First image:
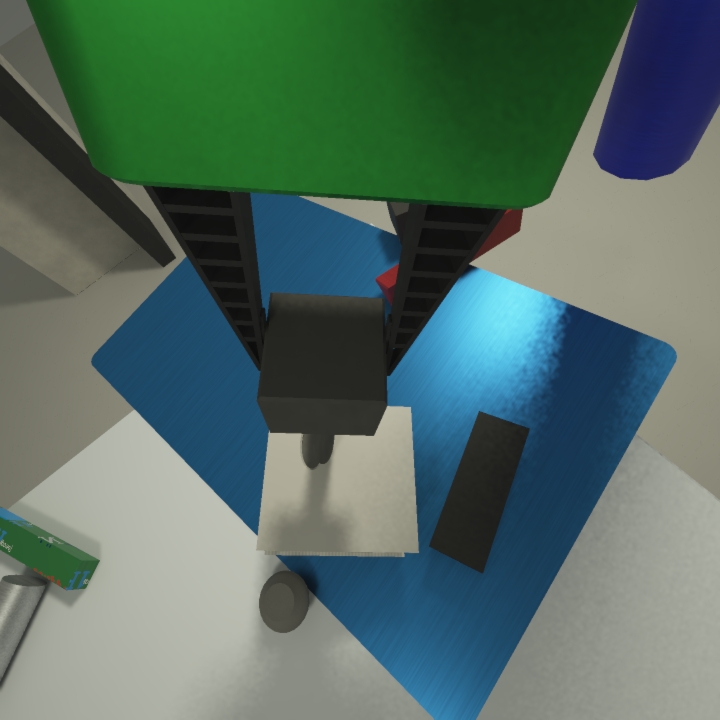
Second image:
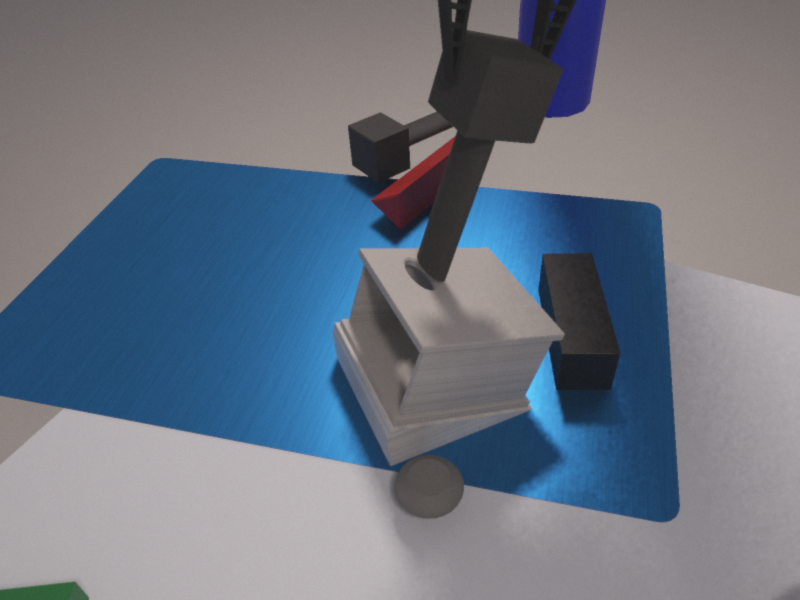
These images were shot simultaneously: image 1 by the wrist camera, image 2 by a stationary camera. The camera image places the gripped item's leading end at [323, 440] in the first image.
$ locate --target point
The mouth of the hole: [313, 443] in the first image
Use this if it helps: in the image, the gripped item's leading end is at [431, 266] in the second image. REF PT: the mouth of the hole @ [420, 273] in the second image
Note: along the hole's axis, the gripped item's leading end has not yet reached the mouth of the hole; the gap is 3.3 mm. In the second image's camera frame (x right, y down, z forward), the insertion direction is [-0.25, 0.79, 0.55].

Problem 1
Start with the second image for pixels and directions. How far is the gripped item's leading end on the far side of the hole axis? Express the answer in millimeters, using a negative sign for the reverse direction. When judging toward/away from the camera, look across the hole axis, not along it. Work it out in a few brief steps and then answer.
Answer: The second image: leading end at [431, 266], hole at [420, 273]
The first image: leading end at [323, 440], hole at [313, 443]
Let g be the gap along the axis, d the offset away from the second image's camera, and s the offset to the right in the second image
s ≈ 4.2 mm
In the second image it looks 5.0 mm out along the axis: 0.86 g + 0.51 d = 5.0
In the first image it looks 6.0 mm across the axis (right is positive): 0.69 d + 0.73 s = 6.0
Solving: g = 3.3 mm, d = 4.3 mm
=> 4.3
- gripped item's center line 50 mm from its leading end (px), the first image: [324, 411]
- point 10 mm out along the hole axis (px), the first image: [312, 438]
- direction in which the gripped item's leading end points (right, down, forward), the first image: [-0.07, 0.44, 0.90]
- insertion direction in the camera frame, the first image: [-0.07, 0.44, 0.90]
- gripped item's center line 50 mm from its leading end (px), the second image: [460, 181]
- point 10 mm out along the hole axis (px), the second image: [425, 257]
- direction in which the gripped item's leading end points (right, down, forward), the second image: [-0.25, 0.79, 0.55]
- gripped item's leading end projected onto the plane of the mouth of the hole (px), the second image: [429, 272]
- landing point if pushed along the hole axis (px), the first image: [323, 441]
